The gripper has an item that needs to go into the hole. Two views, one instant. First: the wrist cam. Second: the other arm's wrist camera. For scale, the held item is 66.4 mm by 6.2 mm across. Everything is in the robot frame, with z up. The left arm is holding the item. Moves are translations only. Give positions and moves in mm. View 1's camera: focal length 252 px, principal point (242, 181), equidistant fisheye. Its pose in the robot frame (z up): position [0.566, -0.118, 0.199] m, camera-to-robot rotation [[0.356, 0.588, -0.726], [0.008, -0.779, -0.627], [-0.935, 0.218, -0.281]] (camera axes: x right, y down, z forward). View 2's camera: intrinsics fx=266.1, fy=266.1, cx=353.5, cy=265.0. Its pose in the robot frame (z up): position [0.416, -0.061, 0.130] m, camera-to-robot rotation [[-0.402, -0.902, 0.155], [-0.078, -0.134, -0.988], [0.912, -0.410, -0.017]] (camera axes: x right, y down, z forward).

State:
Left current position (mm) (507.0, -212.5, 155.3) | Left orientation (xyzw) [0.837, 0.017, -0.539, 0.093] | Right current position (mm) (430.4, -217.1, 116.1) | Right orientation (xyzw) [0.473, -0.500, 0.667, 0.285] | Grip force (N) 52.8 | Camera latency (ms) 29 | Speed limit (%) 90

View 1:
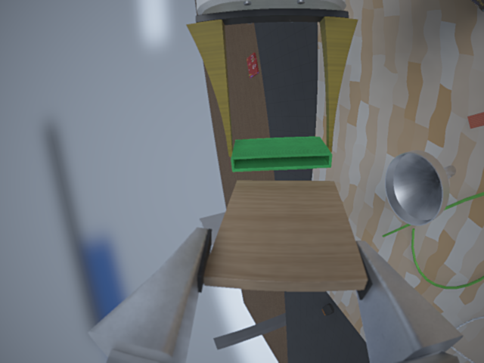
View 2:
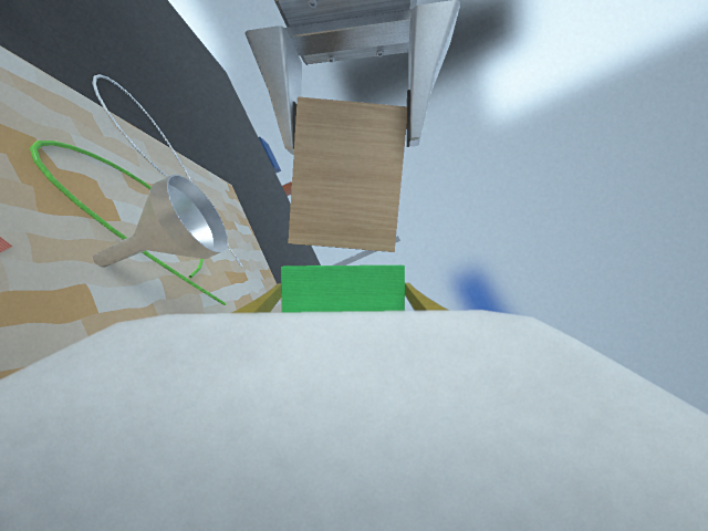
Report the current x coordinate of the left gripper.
507.0 mm
